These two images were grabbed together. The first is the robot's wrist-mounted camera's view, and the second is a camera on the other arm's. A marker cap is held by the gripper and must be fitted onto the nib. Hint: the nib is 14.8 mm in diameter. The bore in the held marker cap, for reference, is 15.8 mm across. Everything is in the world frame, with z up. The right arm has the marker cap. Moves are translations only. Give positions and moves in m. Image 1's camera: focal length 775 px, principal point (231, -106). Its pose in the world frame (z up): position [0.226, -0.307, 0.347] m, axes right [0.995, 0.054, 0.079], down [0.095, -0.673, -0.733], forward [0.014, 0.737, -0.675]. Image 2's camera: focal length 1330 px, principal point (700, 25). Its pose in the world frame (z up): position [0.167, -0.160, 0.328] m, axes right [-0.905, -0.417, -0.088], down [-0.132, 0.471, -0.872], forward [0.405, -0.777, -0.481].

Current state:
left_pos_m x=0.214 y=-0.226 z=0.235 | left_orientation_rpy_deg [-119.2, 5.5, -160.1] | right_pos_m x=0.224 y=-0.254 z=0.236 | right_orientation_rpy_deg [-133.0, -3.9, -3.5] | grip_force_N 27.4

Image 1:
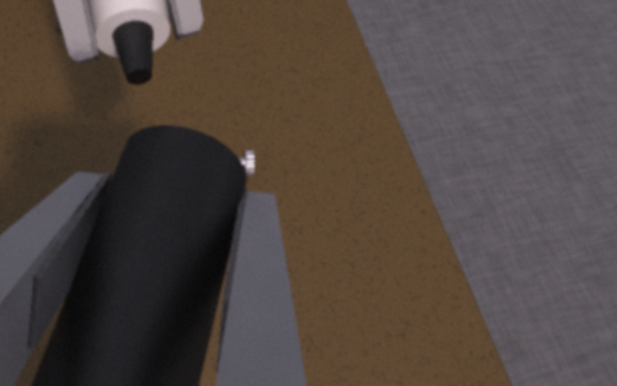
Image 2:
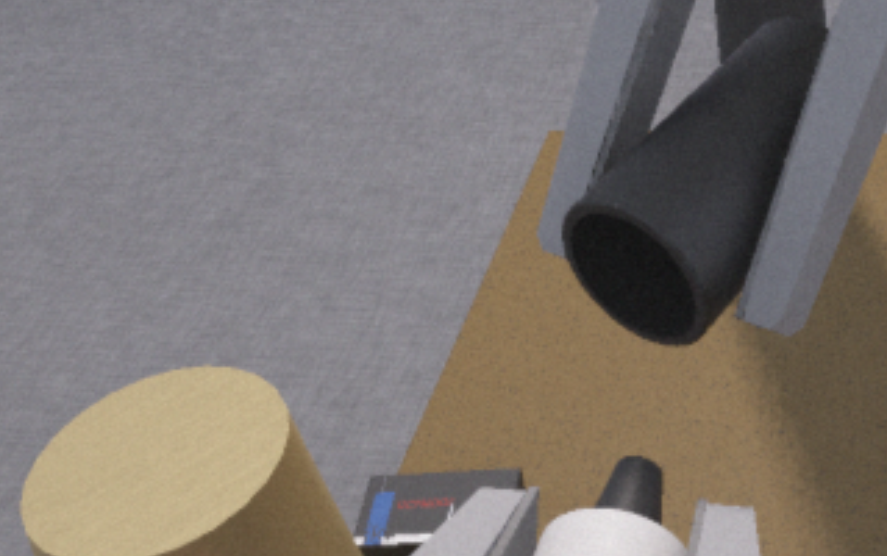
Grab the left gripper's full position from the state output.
x=0.214 y=-0.226 z=0.235
